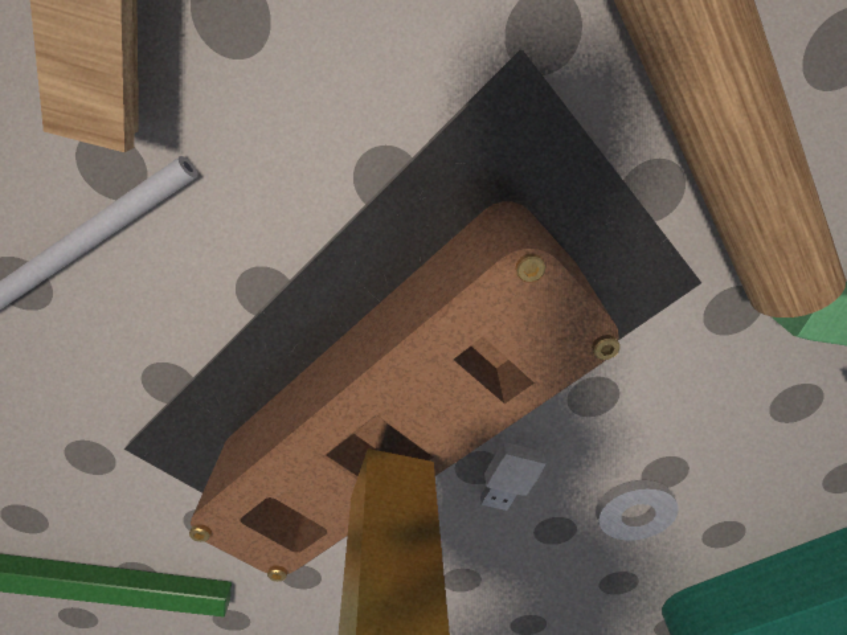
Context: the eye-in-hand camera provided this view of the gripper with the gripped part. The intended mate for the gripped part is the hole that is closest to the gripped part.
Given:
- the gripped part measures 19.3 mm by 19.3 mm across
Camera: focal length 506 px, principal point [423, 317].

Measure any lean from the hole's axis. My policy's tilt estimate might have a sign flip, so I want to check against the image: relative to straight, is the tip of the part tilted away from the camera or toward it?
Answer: The tip is tilted away from the camera.
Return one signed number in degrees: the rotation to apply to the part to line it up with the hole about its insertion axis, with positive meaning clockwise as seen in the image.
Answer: 28
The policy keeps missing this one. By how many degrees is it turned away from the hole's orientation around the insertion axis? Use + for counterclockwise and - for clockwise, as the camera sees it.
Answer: 28°
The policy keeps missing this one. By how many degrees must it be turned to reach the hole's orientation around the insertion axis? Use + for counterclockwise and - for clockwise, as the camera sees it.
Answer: -28°
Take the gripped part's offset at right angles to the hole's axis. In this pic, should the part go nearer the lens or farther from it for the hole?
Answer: Nearer
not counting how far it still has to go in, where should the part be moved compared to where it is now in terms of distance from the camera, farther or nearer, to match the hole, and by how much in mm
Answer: nearer, 4 mm
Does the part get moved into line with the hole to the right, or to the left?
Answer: left
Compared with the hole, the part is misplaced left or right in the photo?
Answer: Right
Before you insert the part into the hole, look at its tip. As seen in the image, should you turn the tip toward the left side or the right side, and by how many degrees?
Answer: The right side, 2 degrees
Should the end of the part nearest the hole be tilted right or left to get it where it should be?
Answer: right
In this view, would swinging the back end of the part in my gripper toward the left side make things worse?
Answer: No
